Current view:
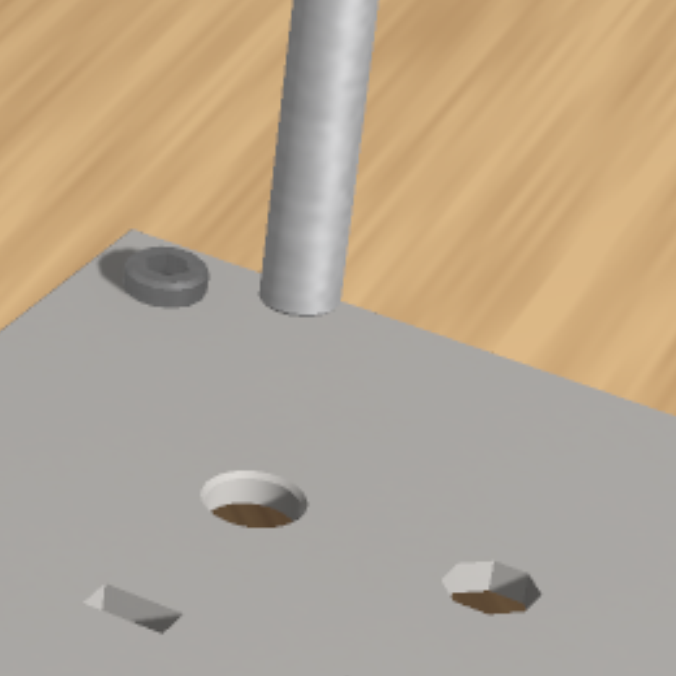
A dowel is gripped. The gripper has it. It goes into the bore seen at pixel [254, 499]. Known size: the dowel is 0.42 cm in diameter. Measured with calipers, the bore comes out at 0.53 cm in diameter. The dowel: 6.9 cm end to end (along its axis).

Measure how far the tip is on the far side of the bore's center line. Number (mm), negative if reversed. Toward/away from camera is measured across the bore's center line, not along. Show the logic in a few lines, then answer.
Tip at [299, 302], bore at [254, 499]
Gap along the axis ≈ 15.5 mm
Pushed straight in, it lands at [262, 553]
Its miss has a component of 52.7 px toward the camera
Scale that way ≈ 9.74 px/mm
Offset = 52.7 / 9.74 = 5.4 mm
Answer: -5.4
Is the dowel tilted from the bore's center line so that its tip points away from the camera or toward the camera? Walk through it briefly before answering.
If it were straight, the dowel would be seen about 61° from end-on
It's seen about 67° from end-on
Its tail end leans 67 - 61 = 6° away from the camera, so its tip points toward the camera
Answer: toward
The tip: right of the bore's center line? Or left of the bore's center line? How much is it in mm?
right, 0.9 mm
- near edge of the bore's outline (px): [250, 524]
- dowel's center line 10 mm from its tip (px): [321, 118]
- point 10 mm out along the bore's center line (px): [276, 341]
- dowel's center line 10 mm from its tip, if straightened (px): [324, 127]
